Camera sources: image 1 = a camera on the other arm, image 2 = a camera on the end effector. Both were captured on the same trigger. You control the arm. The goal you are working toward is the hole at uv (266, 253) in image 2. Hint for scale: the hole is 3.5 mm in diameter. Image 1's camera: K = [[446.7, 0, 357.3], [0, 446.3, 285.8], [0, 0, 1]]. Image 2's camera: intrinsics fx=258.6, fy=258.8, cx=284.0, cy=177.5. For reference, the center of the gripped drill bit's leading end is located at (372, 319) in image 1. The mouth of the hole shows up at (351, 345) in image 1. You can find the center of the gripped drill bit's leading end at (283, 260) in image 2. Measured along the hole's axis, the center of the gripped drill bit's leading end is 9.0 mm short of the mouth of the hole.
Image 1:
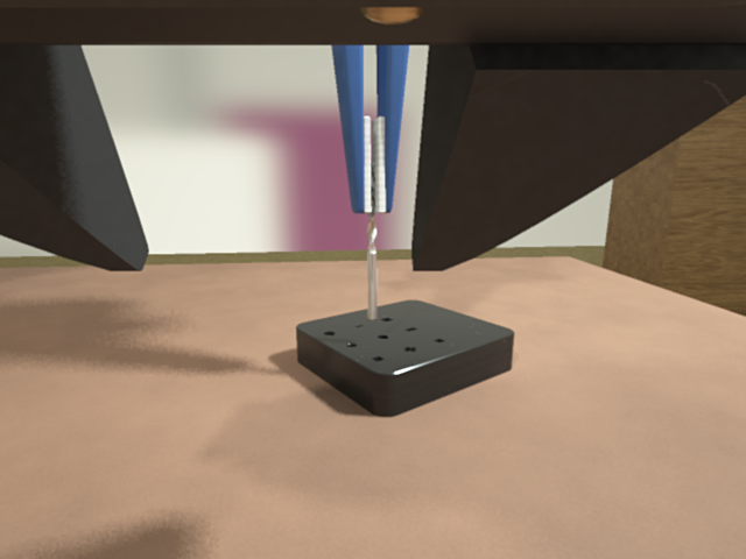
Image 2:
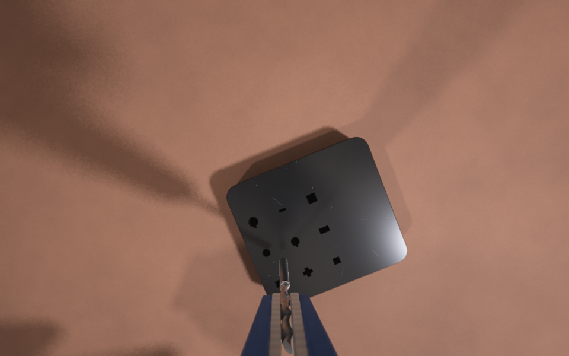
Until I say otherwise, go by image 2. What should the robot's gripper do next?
Swing the gripped drill bit's tail end 3° further from the camera, pivoting on its leading end. Shift the gripped drill bit 7.6 mm to the left. Then guide it straight in.
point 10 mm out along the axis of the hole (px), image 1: (351, 318)
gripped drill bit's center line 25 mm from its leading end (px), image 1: (371, 249)
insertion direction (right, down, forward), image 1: [0.01, 0.97, 0.24]
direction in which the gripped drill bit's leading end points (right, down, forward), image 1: [0.01, 0.98, 0.18]
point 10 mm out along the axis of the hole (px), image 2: (264, 261)
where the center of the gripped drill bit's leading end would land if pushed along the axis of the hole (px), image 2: (283, 253)
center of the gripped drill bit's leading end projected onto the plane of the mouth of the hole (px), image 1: (372, 343)
